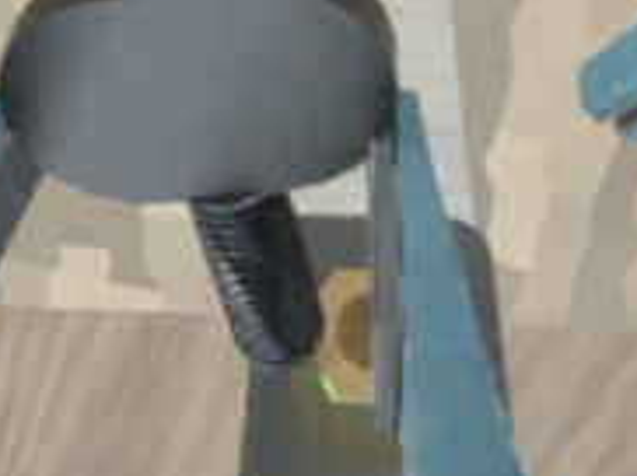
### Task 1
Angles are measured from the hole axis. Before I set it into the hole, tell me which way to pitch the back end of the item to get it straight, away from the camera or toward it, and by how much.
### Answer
Away from the camera by 2°
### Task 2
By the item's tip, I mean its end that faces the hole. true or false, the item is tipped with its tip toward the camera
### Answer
false
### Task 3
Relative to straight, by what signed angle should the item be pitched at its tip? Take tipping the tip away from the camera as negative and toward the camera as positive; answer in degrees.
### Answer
+2°
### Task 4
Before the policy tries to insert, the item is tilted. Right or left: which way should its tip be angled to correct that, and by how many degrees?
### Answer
Left, 11 degrees
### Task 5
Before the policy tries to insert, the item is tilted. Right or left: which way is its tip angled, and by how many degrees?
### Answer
Right, 11 degrees
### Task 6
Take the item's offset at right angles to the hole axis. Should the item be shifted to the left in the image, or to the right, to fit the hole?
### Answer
It should be shifted to the right.
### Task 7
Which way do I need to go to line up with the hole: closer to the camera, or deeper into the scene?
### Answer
Deeper into the scene.
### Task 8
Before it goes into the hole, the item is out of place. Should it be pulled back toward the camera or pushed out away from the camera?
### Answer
Pushed out
